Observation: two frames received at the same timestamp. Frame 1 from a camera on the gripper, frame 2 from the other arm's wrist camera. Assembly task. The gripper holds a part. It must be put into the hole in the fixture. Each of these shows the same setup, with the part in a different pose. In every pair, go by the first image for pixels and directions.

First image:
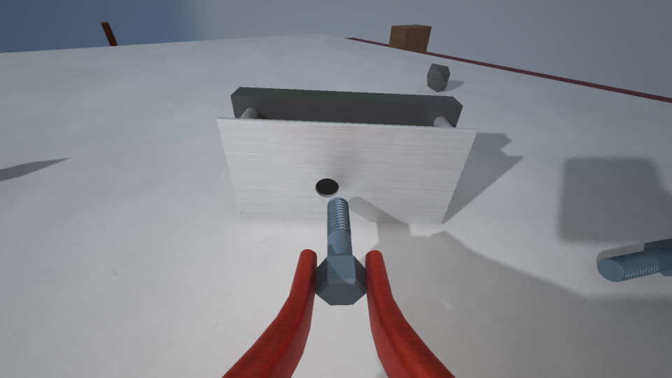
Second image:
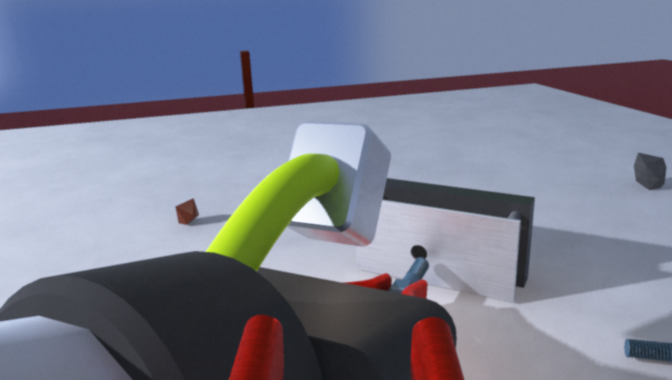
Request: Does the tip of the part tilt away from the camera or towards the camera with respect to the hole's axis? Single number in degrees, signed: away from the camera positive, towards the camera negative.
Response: -2
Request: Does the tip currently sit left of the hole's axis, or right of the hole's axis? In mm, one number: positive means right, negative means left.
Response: +4.3
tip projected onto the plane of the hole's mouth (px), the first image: [337, 193]

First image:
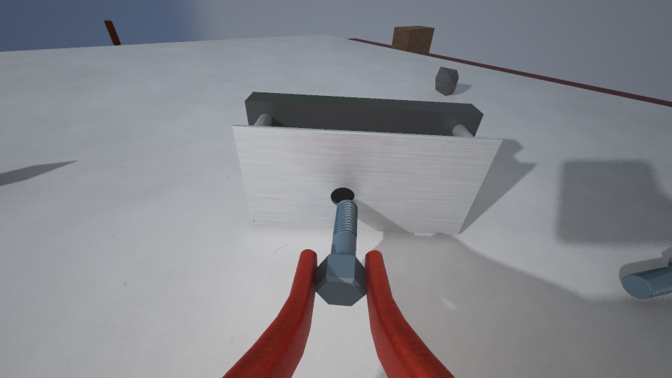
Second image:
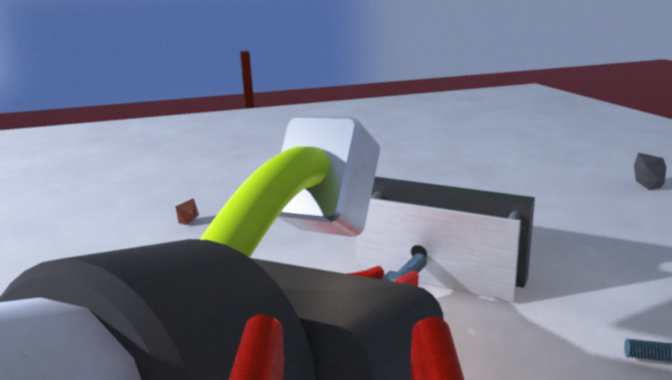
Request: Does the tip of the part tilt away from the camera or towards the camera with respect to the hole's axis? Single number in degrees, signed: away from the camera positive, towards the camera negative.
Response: +1
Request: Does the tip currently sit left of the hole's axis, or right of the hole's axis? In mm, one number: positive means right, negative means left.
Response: +1.7
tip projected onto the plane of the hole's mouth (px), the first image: [347, 202]

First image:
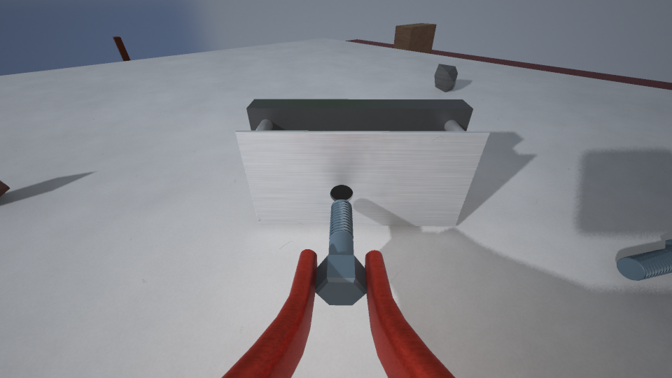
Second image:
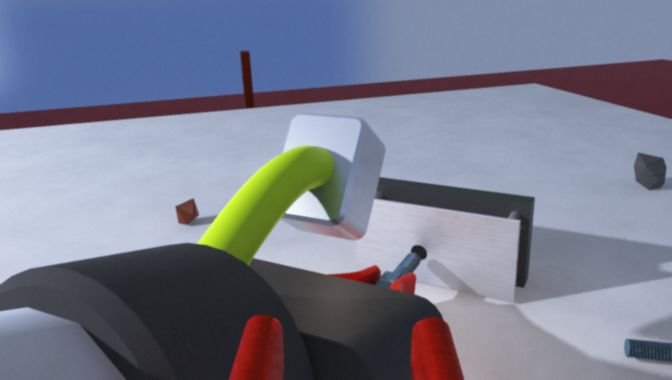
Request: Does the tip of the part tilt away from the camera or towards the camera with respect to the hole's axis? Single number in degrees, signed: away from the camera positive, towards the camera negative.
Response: 0
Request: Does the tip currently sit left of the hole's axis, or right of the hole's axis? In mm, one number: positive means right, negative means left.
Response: 0.0
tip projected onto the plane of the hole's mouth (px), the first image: [341, 194]

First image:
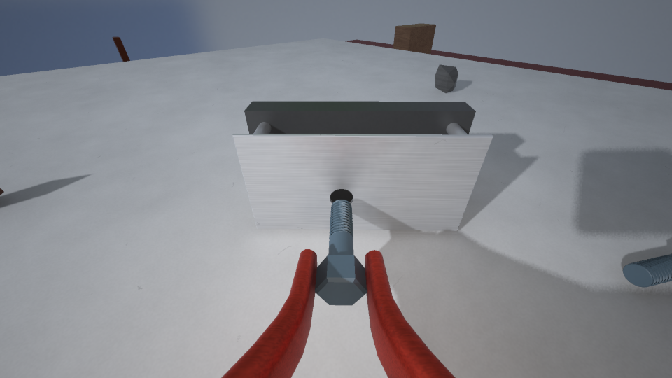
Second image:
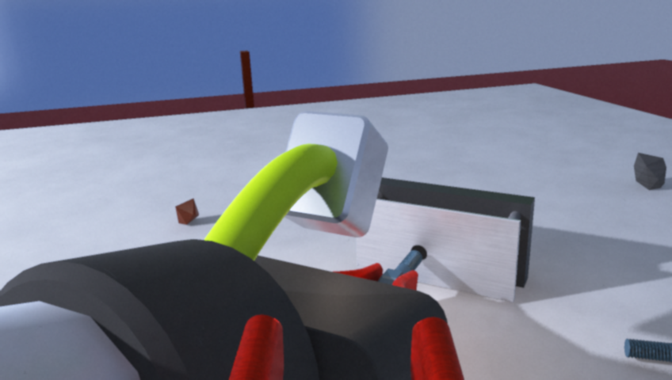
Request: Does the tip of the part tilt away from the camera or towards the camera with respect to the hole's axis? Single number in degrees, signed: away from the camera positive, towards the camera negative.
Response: 0
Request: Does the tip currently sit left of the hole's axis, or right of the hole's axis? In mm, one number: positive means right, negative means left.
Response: 0.0
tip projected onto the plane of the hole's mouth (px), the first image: [341, 198]
